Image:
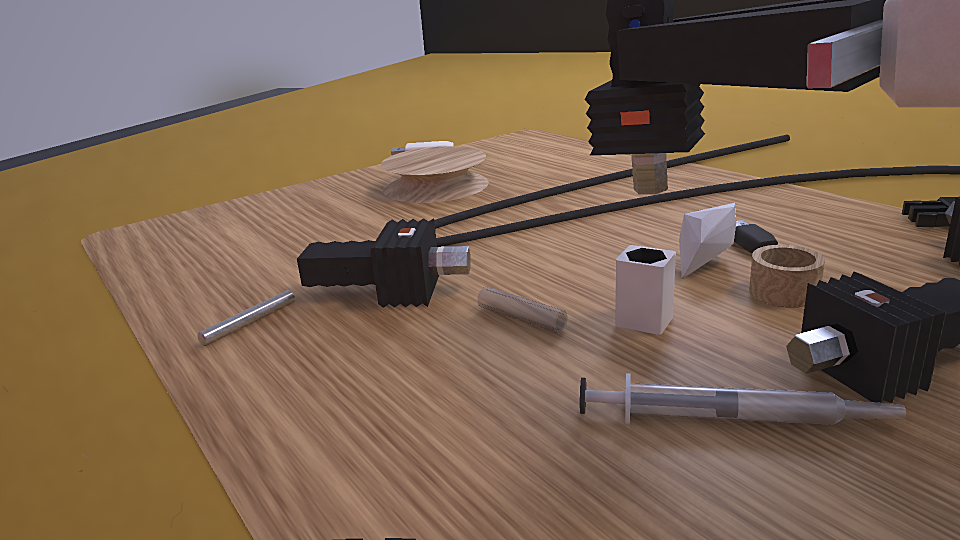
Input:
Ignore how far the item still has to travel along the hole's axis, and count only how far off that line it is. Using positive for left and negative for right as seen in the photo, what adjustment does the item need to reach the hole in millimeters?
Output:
+1 mm
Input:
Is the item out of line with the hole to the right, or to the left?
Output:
right
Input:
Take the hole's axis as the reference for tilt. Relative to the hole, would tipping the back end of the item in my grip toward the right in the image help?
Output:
Yes
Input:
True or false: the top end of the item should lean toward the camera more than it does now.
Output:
True
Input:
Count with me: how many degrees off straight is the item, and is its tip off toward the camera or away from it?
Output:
2 degrees, toward the camera.
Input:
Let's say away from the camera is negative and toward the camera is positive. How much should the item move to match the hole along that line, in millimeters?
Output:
+2 mm
